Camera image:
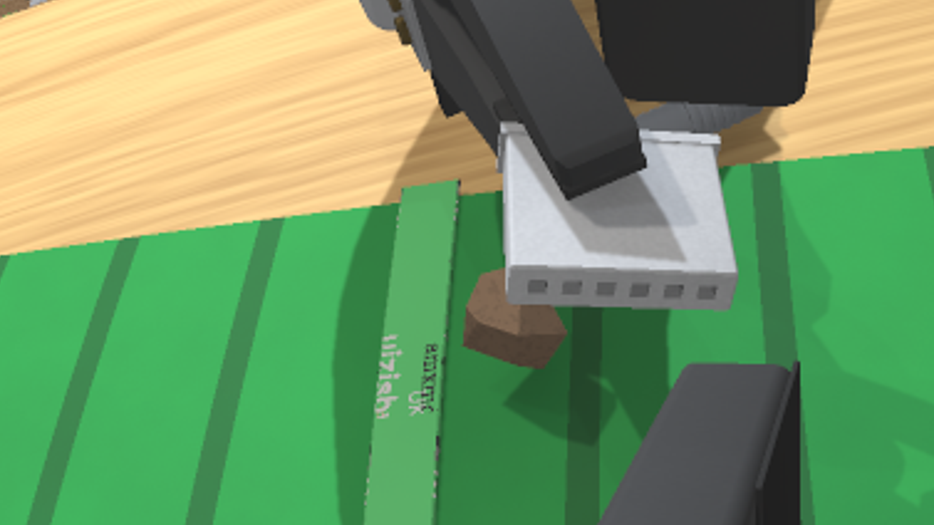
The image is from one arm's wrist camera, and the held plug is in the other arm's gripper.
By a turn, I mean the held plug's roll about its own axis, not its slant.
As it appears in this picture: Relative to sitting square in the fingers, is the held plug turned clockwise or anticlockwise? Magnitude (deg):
Clockwise, 16.5°

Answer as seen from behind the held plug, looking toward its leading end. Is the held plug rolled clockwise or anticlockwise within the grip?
Anticlockwise
